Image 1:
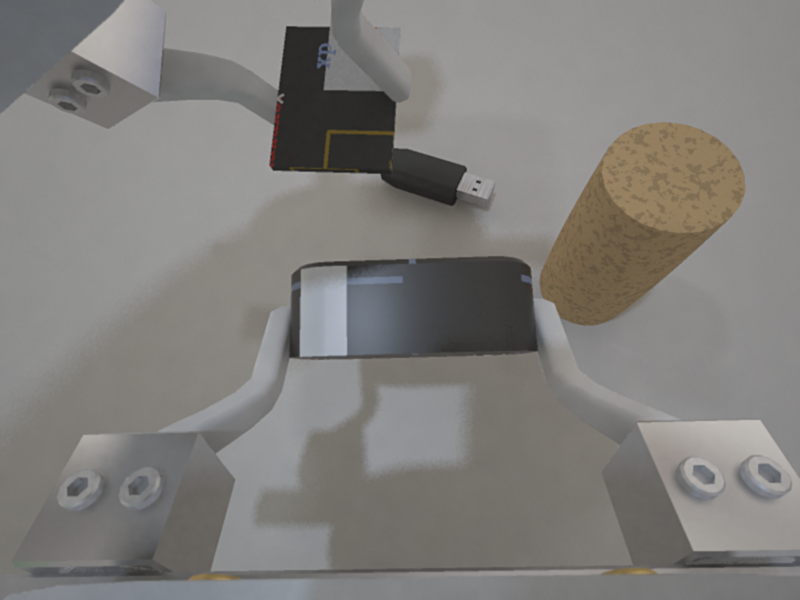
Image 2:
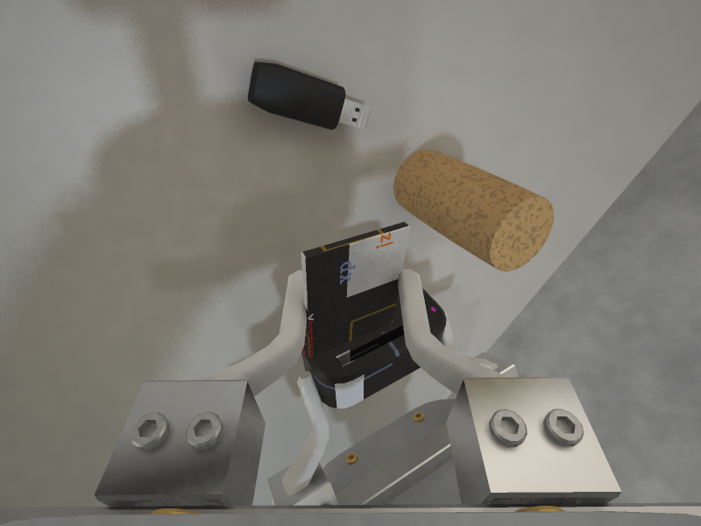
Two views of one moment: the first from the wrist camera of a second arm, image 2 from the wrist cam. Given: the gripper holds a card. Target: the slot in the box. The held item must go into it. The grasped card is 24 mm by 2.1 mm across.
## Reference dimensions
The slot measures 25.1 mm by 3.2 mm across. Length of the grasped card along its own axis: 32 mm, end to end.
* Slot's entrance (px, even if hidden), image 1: (391,266)
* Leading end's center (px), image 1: (330,170)
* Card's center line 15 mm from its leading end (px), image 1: (337,102)
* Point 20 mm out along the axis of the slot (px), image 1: (389,173)
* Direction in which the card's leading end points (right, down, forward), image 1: [-0.05, 0.98, -0.19]
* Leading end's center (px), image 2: (351,337)
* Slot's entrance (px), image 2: (374,343)
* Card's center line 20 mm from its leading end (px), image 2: (355,281)
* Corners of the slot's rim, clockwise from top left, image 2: (336,357), (404,323), (410,330), (342,365)
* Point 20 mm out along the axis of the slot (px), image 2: (377,302)
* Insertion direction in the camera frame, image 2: [0.01, 0.72, 0.70]
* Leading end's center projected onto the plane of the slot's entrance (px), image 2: (352,373)
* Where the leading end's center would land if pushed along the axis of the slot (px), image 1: (330,261)
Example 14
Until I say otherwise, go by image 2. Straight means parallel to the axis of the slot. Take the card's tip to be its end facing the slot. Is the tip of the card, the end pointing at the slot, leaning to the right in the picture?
No
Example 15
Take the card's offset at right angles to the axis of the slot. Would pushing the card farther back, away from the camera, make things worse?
No
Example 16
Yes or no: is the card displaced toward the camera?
Yes
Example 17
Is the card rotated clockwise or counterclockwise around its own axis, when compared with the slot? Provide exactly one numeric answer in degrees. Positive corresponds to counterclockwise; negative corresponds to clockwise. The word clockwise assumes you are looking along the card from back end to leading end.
-0.9
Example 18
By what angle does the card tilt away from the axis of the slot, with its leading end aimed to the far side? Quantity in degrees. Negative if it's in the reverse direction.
-3.3
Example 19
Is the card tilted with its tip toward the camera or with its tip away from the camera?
It's tilted 3.3° with its tip toward the camera.
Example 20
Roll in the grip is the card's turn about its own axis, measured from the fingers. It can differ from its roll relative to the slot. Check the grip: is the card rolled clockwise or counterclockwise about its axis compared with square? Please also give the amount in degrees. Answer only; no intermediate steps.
28.7° counterclockwise
